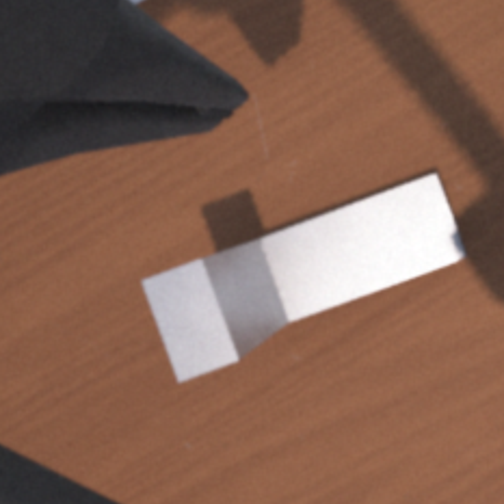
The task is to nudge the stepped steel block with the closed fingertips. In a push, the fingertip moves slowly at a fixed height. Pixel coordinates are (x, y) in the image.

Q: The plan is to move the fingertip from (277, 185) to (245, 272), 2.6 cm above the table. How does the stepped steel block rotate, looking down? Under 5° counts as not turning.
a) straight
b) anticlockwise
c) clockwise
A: b
